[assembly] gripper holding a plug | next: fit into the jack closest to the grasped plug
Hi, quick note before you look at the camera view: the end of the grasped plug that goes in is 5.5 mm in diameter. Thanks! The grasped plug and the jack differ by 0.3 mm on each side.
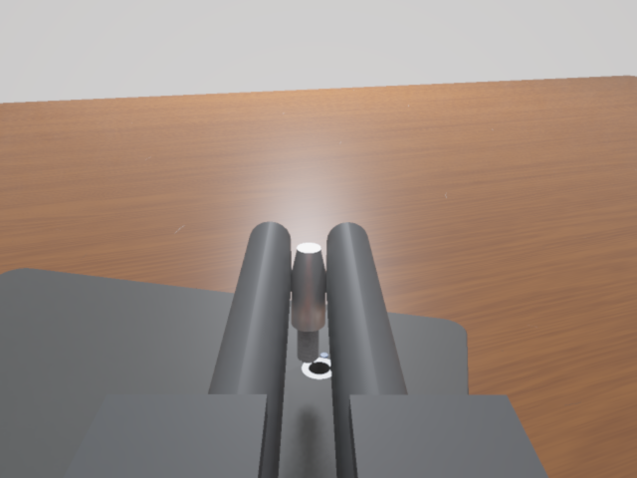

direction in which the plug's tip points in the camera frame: [-0.01, 0.92, 0.39]
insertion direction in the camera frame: [0.00, 0.92, 0.38]
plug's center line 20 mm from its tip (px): [308, 290]
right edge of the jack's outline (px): [330, 368]
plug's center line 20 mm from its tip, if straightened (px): [307, 290]
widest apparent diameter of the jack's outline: 22 px
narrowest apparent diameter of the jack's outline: 13 px
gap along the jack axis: 6 mm
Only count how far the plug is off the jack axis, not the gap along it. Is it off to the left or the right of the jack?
left
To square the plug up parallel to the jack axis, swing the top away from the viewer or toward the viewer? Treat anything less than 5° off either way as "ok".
ok
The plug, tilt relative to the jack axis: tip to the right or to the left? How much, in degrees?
1° left
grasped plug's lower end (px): [308, 359]
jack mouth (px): [319, 368]
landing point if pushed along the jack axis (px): [308, 379]
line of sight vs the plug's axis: 54°
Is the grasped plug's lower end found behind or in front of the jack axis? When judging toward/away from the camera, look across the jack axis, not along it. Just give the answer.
in front
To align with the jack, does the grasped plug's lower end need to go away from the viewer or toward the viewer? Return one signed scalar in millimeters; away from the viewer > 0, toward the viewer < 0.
5
